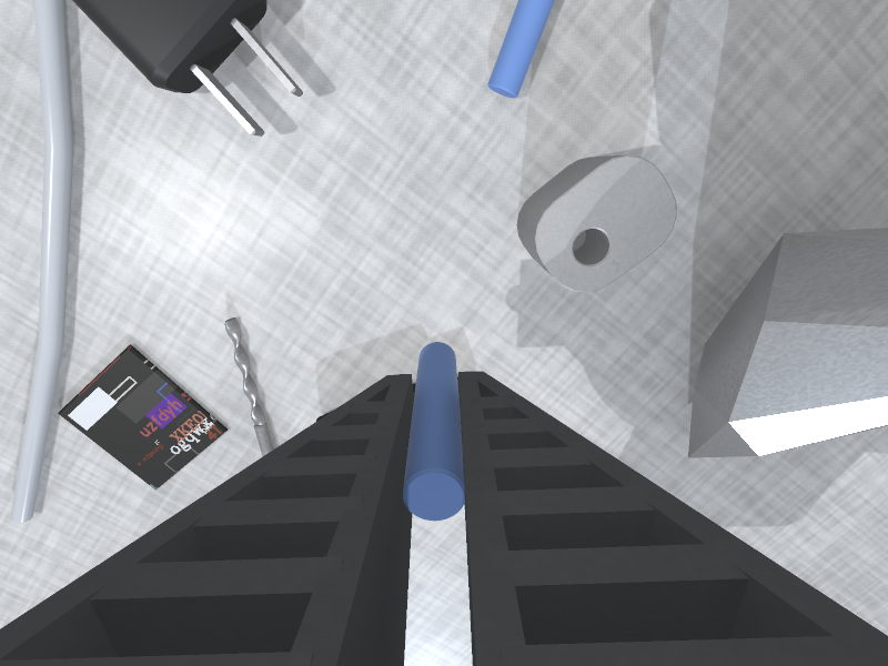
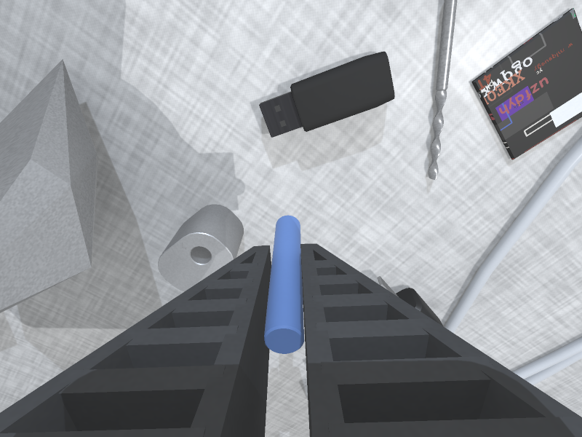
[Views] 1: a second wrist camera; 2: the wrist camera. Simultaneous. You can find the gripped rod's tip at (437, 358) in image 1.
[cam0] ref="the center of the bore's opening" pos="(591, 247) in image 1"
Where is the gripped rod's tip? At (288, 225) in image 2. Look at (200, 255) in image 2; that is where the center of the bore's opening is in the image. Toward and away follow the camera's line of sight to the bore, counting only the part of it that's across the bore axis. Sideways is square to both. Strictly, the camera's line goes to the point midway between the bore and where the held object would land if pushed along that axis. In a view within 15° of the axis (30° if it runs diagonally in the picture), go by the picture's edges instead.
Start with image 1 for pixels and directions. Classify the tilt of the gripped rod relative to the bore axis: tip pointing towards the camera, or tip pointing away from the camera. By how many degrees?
1° away
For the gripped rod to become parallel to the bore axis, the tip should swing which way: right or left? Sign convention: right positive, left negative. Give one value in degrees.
0
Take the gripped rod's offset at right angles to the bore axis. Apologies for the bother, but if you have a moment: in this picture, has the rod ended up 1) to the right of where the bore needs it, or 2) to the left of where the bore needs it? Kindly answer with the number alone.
2
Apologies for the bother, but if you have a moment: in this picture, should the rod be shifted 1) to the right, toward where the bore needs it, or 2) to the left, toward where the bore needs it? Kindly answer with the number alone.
1
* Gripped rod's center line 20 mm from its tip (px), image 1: (436, 405)
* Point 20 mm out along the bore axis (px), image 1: (627, 266)
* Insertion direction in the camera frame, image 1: [-0.02, -0.34, 0.94]
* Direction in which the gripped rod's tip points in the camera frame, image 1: [-0.01, -0.33, 0.95]
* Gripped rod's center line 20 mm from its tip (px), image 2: (286, 266)
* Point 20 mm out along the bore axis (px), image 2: (182, 292)
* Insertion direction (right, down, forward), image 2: [0.02, -0.47, 0.88]
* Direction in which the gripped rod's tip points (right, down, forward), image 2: [0.01, -0.48, 0.88]
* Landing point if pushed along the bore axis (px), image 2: (289, 207)
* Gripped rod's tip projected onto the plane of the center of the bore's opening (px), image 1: (437, 337)
